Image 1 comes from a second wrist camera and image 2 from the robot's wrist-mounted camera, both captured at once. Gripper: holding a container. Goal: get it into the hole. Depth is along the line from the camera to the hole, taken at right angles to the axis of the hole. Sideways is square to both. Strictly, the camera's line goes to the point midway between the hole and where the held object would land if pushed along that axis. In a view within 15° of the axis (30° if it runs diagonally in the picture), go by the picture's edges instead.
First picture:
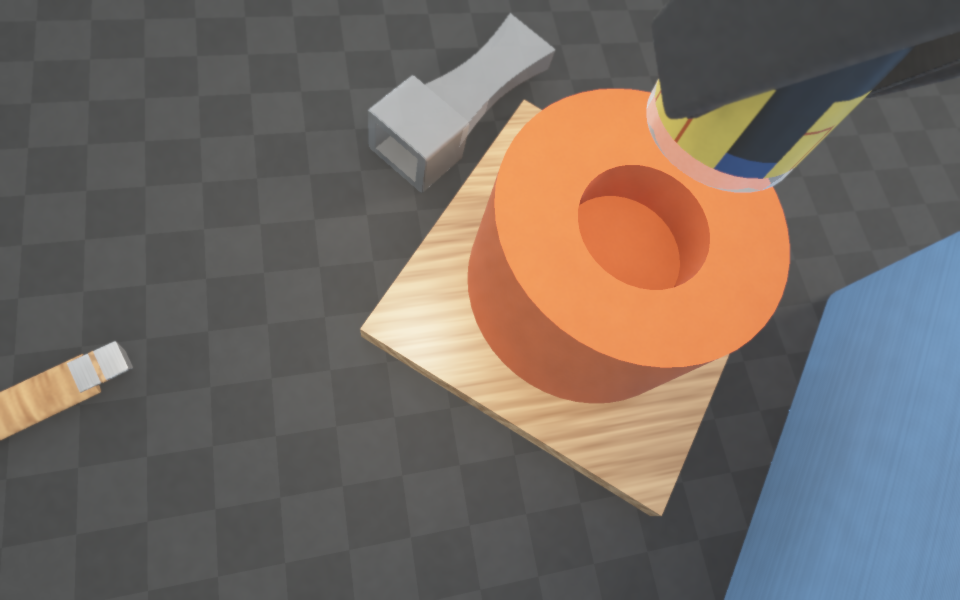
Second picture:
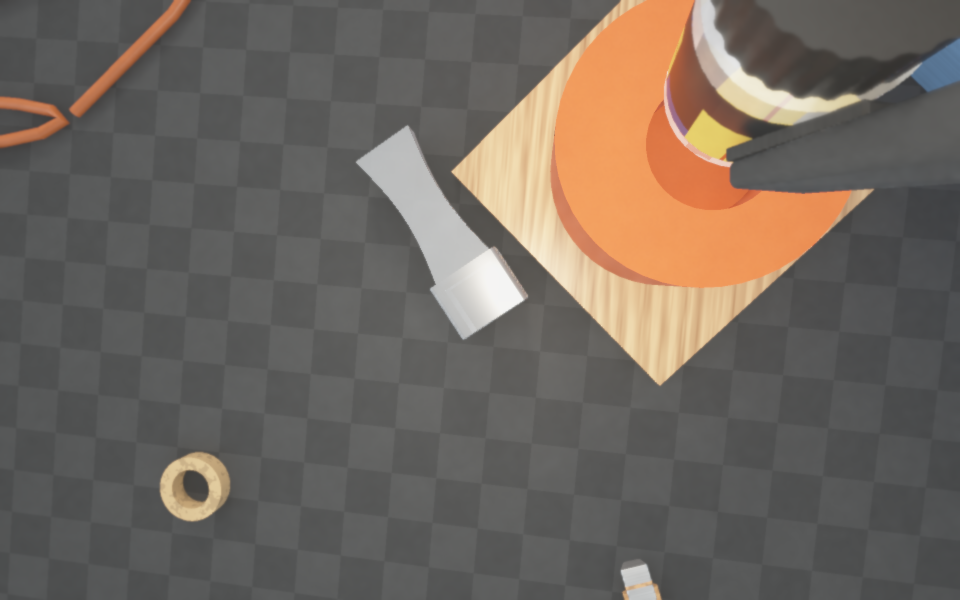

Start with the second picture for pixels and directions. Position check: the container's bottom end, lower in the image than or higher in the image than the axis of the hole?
higher
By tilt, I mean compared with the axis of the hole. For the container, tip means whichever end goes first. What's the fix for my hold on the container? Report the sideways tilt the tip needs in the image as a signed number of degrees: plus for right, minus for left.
-5°
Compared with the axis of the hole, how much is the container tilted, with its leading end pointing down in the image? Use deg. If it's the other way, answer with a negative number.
0
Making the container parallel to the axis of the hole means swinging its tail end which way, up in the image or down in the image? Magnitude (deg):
0 degrees
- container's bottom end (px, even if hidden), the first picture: (715, 135)
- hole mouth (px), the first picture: (644, 225)
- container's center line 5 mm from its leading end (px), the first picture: (731, 114)
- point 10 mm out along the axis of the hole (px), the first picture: (666, 201)
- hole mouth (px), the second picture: (714, 142)
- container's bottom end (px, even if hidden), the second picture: (741, 93)
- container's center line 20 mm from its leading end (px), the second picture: (778, 48)
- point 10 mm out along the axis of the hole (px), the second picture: (729, 131)
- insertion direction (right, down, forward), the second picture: [0.09, -0.04, 0.99]
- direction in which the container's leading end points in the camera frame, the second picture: [0.18, -0.04, 0.98]
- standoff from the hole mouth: 26.0 mm
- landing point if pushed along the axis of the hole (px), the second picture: (699, 131)
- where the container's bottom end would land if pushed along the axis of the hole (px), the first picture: (650, 209)
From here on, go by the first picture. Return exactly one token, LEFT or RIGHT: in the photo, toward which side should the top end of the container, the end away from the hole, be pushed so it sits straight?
RIGHT
